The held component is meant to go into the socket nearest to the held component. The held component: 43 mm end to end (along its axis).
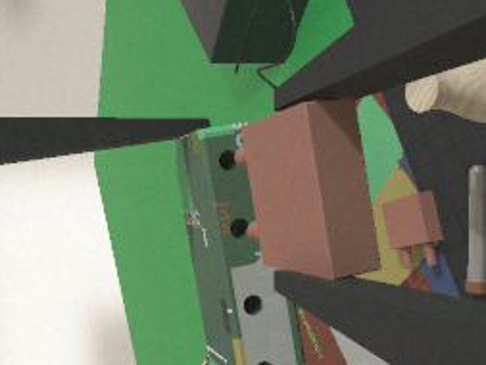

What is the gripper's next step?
It's lined up and straight, so push it straight in.
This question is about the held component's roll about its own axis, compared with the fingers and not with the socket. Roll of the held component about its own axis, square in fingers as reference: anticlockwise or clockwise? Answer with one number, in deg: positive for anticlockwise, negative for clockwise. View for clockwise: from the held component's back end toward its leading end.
10.0
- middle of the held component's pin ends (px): [249, 194]
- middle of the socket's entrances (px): [234, 194]
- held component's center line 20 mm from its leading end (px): [285, 191]
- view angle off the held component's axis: 23.5°
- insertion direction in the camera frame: [-0.23, 0.00, 0.97]
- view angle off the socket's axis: 22.0°
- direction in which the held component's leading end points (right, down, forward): [-0.23, 0.00, 0.97]
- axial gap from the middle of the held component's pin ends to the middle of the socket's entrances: 10 mm
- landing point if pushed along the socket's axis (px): [234, 195]
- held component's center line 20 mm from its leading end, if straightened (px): [285, 191]
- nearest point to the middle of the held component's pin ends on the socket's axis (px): [249, 193]
